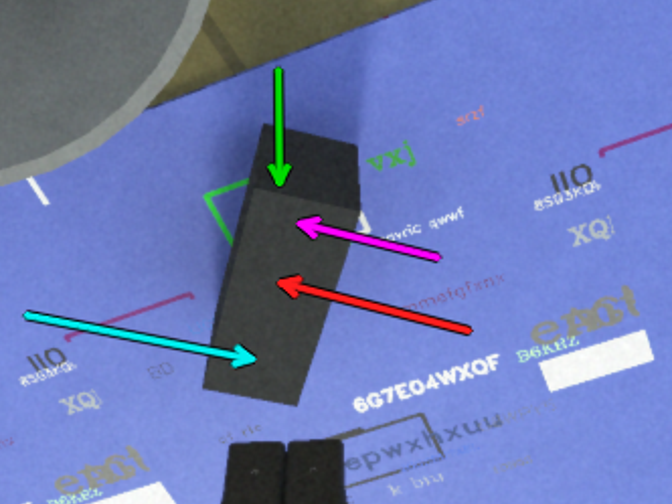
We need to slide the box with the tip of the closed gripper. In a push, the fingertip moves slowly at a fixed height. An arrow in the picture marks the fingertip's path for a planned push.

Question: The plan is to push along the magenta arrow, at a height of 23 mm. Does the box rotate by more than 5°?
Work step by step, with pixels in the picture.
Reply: The push goes from (437, 257) to (300, 223).
In the picture, it goes mostly left.
The center of mass is at (280, 266). Projected to the push's height, it's at (279, 281).
The push's line passes above the center of mass.
Pushing left, above the center of mass, turns it counterclockwise.
Answer: Yes.
